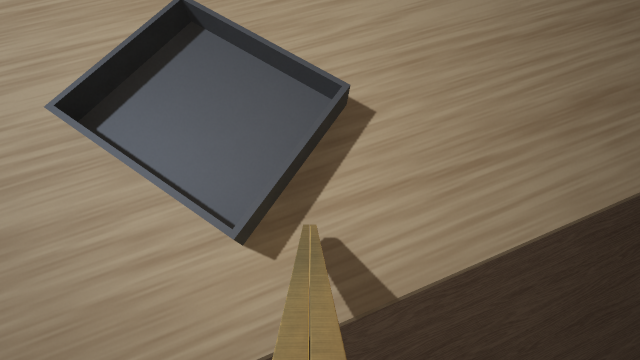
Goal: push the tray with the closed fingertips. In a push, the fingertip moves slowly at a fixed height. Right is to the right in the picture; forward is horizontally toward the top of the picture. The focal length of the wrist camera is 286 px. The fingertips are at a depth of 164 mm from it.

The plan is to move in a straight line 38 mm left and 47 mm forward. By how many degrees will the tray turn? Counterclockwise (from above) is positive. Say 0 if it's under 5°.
0

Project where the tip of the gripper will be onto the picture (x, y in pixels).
(250, 157)

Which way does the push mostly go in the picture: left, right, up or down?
up

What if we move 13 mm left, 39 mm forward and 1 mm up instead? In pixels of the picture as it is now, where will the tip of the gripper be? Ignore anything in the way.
(288, 169)
